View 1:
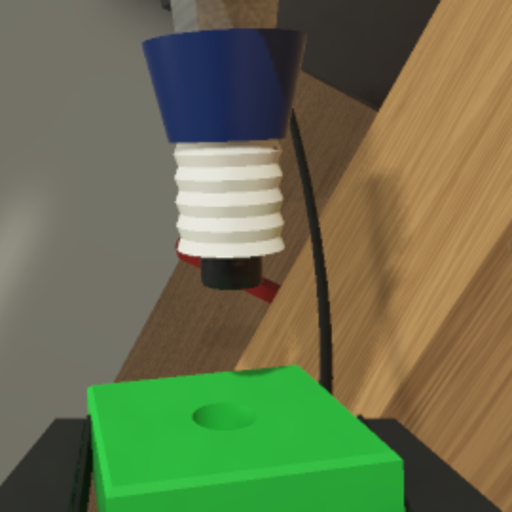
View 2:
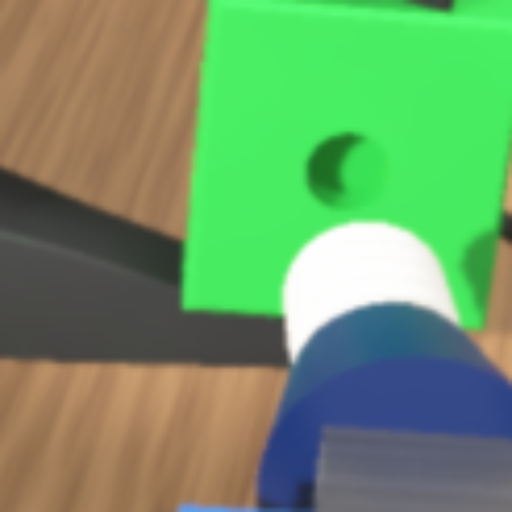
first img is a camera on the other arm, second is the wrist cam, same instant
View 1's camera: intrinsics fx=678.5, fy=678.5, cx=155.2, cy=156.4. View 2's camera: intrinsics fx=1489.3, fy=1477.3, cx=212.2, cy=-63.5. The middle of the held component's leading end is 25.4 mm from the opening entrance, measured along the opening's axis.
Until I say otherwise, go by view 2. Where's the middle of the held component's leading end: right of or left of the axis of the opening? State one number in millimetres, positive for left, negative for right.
1
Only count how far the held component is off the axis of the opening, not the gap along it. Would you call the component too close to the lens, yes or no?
No
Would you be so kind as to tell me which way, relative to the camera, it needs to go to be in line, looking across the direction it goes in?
Toward the camera
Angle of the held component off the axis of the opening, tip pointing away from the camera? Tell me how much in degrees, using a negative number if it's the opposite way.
0
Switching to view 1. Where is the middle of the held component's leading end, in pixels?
(232, 283)
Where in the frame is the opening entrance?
(224, 416)
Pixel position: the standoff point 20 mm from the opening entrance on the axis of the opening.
(220, 311)
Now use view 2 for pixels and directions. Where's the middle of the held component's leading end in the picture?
(359, 271)
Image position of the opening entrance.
(347, 172)
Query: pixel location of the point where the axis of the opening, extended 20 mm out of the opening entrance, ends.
(363, 236)
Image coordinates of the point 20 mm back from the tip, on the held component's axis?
(378, 355)
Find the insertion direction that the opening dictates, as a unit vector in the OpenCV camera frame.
[-0.01, -0.27, 0.96]
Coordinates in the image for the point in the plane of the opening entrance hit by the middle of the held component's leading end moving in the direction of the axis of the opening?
(340, 185)
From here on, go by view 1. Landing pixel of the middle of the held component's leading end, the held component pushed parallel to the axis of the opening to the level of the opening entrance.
(236, 416)
